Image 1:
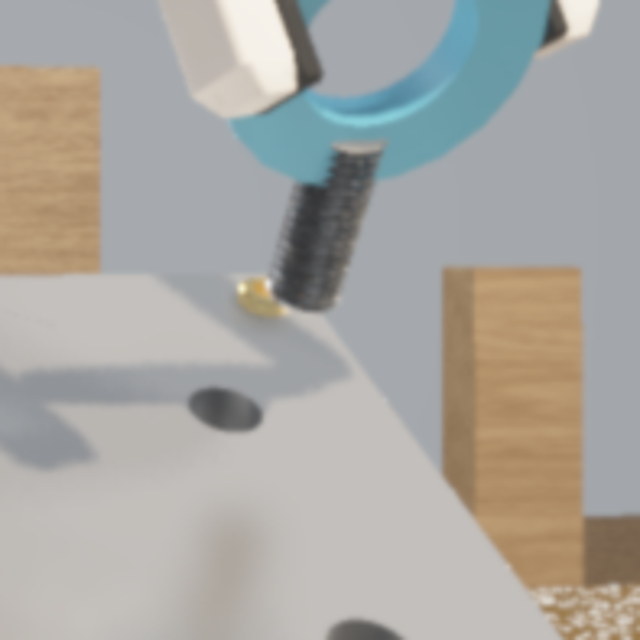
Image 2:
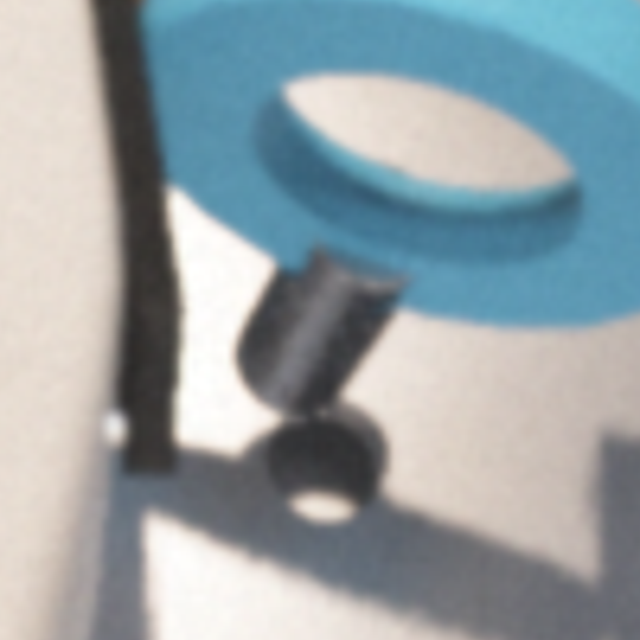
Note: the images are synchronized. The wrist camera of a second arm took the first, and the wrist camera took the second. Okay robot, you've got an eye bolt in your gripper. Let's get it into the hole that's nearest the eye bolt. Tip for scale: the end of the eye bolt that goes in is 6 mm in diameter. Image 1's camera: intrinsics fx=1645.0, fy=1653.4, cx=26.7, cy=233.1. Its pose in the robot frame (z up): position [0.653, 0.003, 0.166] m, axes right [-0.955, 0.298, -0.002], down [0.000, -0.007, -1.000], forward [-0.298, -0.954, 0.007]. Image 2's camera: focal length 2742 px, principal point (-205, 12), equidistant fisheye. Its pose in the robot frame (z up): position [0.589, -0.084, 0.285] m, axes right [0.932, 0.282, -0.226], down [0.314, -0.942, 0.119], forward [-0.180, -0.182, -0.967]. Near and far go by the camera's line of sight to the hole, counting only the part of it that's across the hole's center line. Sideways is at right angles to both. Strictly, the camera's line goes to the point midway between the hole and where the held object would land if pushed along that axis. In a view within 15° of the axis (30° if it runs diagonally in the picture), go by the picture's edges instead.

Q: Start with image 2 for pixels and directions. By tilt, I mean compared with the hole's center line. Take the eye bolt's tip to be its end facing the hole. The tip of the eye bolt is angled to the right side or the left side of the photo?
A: It is angled to the left side.
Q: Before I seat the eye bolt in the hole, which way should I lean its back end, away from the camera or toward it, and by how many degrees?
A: Toward the camera, by 8.5 degrees.
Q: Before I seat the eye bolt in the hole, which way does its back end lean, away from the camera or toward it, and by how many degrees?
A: Away from the camera, by 8.5 degrees.
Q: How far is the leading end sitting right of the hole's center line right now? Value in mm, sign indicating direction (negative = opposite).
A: -3.8
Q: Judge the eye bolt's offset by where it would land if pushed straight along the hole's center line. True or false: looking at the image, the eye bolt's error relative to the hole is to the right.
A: False
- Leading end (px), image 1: (302, 292)
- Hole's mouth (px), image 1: (225, 409)
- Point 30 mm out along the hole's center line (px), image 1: (310, 76)
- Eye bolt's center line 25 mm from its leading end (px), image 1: (381, 19)
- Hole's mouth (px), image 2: (328, 456)
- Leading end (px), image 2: (290, 361)
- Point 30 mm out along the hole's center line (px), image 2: (429, 286)
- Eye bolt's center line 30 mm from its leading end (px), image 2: (470, 63)
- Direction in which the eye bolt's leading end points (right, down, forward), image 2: [-0.06, 0.47, 0.88]
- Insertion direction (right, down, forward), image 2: [0.05, 0.38, 0.92]
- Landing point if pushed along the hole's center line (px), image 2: (262, 421)
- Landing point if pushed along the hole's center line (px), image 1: (269, 412)
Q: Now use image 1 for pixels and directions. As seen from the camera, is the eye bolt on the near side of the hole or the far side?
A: far
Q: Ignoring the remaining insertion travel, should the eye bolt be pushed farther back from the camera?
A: No.
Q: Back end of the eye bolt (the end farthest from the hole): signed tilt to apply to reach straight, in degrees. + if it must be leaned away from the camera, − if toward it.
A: 8.8°
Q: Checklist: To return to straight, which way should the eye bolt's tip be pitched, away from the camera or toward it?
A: The tip should be pitched 8.8° toward the camera.
